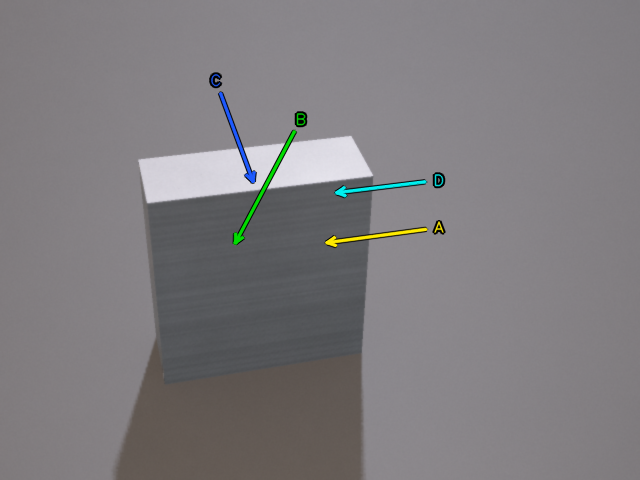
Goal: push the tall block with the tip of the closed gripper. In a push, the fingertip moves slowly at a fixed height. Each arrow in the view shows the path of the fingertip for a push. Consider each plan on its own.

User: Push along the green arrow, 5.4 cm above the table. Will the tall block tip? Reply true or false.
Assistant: true

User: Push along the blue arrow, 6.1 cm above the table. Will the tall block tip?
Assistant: Yes.
